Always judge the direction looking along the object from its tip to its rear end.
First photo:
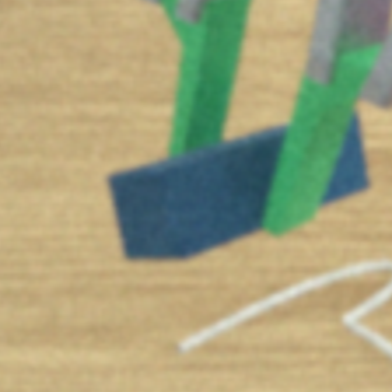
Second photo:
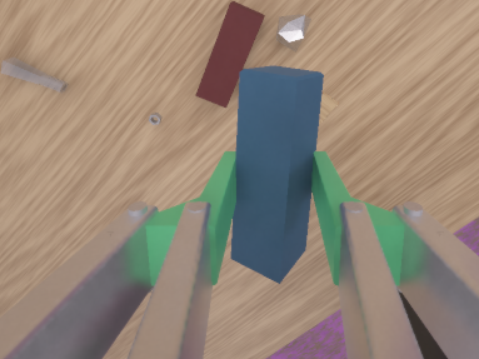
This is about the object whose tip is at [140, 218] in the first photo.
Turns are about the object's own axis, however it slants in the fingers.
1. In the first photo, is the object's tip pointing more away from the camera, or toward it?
toward
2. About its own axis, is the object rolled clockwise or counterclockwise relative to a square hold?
counterclockwise
